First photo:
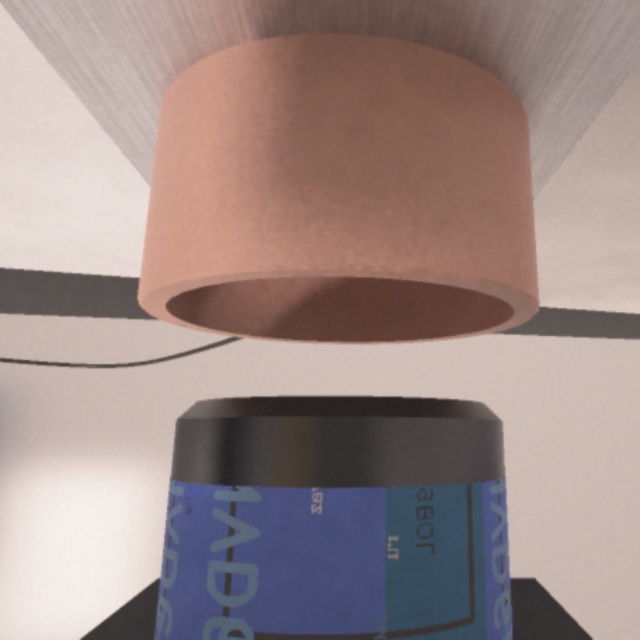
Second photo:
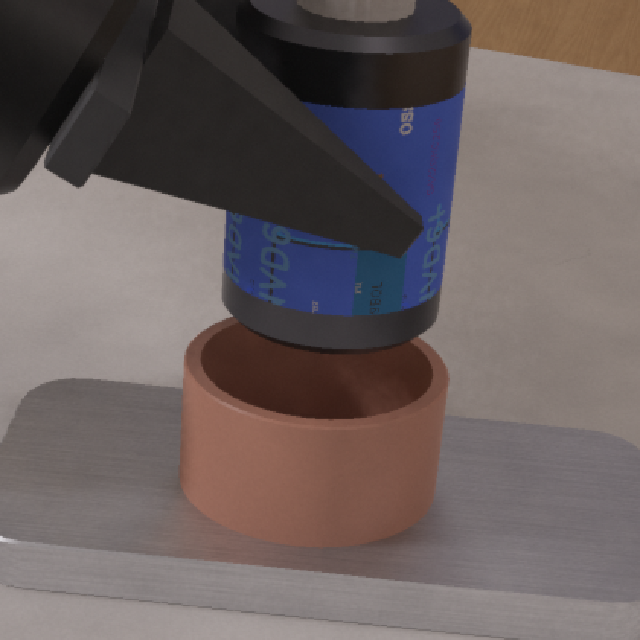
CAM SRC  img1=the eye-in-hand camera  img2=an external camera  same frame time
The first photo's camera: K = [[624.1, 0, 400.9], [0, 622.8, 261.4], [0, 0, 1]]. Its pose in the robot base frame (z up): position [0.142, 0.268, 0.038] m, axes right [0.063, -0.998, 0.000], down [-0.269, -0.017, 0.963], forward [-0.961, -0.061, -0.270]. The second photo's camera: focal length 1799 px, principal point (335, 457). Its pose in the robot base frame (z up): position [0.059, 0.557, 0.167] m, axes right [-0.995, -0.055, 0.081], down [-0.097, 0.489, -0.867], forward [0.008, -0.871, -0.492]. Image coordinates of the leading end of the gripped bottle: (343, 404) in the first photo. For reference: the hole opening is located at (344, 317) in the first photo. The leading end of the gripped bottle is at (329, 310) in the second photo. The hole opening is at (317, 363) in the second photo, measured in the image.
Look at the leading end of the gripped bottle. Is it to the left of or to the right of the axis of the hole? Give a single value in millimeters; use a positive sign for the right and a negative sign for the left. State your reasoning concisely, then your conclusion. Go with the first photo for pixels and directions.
Leading end at (343, 404), hole at (344, 317)
Gap along the axis ≈ 10.4 mm
Pushed straight in, it lands at (345, 319)
Its miss has a component of 1.4 px to the right
Scale that way ≈ 8.09 px/mm
Offset = 1.4 / 8.09 = 0.2 mm
Answer: 0.2

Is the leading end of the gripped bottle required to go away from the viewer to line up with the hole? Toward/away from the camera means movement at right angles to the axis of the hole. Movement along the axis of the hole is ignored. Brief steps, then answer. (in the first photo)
The first photo: leading end at (343, 404), hole at (344, 317)
The second photo: leading end at (329, 310), hole at (317, 363)
Let g be the gap along the axis, d the offset away from the first photo's camera, and s the offset to the right in the first photo
s ≈ 0.2 mm
In the first photo it looks 10.5 mm out along the axis: 0.98 g + 0.18 d = 10.5
In the second photo it looks 1.4 mm across the axis (right is positive): 1.0 d + 0.05 s = 1.4
Solving: g = 10.5 mm, d = 1.4 mm
Answer: No

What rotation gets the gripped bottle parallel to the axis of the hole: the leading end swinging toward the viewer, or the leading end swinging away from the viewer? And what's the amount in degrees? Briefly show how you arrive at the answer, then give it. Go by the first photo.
If it were straight, the gripped bottle would be seen about 87° from end-on
It's seen about 87° from end-on
Its tail end leans 87 - 87 = 0°
Answer: 0°
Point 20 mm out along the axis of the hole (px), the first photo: (339, 489)
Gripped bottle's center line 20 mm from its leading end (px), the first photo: (338, 587)
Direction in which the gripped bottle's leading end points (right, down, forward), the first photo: [0.00, -0.96, 0.27]
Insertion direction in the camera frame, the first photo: [0.00, -0.96, 0.27]
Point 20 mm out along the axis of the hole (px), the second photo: (325, 259)
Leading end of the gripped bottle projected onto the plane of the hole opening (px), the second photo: (324, 363)

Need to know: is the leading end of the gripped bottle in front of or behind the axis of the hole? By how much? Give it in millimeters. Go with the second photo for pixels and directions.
Behind, 0.1 mm
